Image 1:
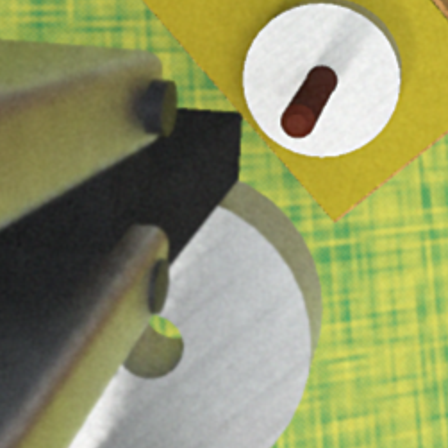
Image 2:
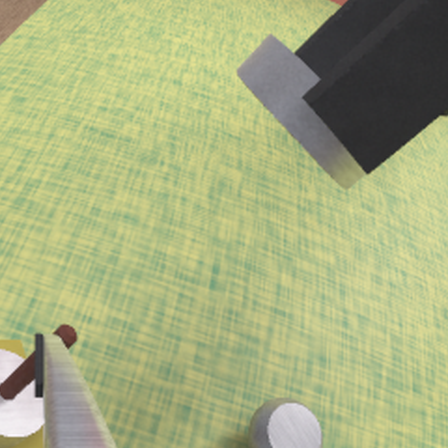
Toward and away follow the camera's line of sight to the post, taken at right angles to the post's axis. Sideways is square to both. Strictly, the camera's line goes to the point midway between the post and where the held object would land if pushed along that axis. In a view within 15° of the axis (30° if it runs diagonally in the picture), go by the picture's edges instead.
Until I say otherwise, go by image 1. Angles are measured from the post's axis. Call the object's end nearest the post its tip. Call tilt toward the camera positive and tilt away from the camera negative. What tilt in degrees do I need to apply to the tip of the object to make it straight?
+2°

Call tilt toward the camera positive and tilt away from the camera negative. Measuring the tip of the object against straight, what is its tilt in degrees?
-2°

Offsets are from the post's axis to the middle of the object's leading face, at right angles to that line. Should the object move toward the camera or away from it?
toward

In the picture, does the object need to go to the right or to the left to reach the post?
It needs to go to the right.
